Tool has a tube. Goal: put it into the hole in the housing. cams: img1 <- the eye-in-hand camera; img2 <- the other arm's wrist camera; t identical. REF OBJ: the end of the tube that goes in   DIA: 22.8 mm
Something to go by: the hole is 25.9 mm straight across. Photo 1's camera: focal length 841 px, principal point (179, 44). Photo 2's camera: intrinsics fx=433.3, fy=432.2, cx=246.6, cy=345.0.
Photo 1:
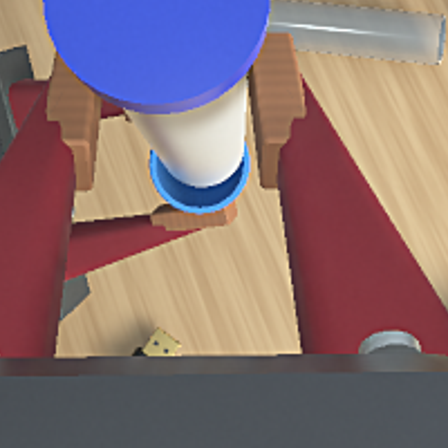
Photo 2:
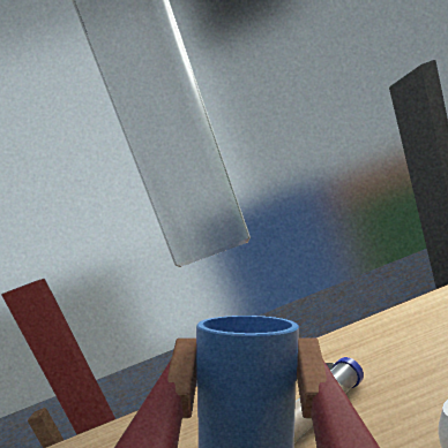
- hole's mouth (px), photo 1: (199, 164)
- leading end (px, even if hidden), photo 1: (201, 144)
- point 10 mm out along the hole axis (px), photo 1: (200, 172)
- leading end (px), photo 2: (213, 254)
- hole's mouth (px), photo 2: (247, 323)
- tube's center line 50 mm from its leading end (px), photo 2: (146, 70)
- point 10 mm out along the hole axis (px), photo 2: (248, 289)
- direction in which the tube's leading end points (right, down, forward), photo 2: [0.34, 0.92, 0.21]
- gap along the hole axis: 19.4 mm
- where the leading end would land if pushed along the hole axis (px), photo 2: (214, 321)
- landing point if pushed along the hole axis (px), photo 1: (199, 130)
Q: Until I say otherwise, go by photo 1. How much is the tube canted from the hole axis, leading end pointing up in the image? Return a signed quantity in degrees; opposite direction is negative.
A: -20
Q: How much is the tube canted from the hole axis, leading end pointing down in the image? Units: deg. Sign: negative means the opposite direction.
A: 20
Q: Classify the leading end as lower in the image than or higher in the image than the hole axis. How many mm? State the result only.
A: higher, 10.1 mm
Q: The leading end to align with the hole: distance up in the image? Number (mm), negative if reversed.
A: -10.1
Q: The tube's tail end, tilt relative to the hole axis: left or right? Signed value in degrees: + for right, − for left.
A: -4
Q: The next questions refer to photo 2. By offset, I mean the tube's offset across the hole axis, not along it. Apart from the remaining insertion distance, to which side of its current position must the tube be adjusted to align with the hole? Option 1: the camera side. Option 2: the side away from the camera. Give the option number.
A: 1
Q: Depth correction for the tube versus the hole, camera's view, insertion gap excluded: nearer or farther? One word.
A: nearer
